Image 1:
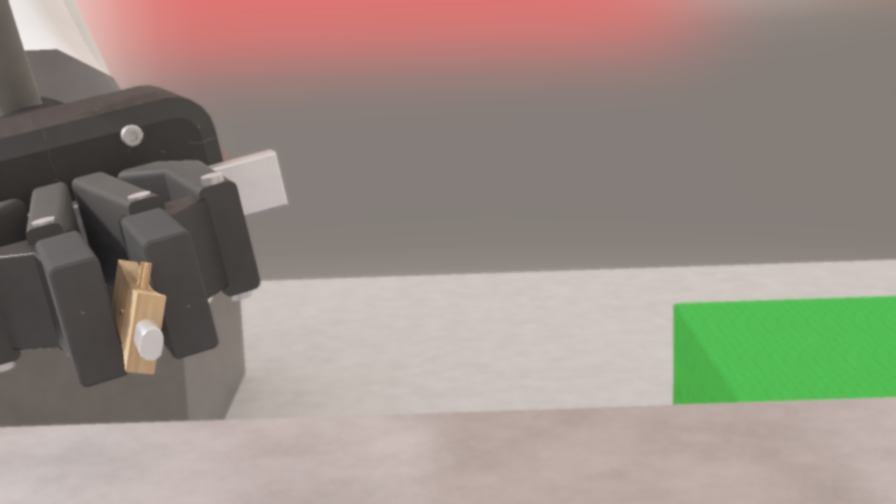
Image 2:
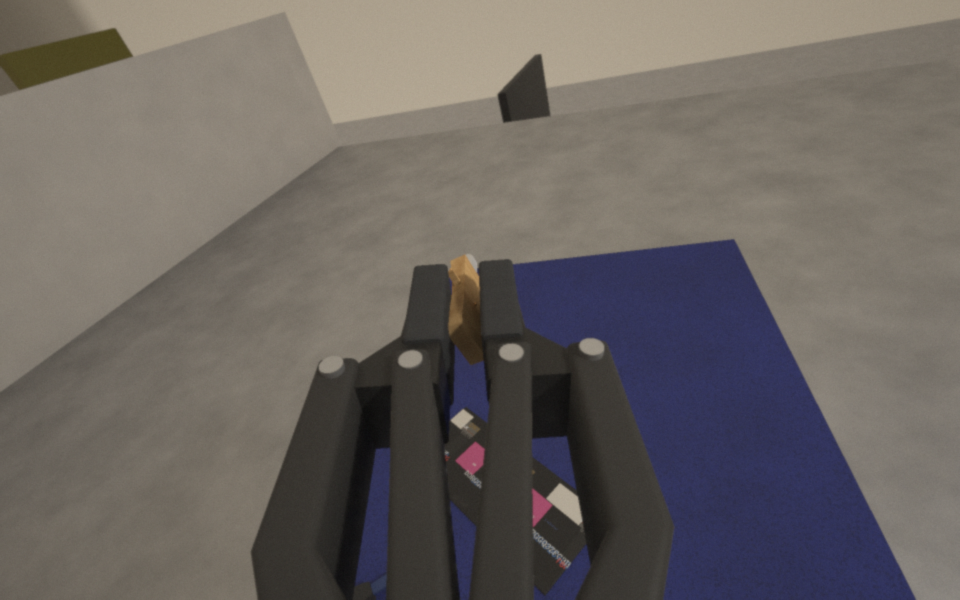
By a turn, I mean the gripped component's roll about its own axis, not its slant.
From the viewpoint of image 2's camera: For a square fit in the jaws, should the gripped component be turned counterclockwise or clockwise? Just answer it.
Clockwise
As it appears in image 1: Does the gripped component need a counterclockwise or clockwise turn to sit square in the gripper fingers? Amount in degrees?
23° counterclockwise
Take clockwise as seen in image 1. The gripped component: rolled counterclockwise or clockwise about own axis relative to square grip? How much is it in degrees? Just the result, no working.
23° clockwise
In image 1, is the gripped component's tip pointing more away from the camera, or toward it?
Toward
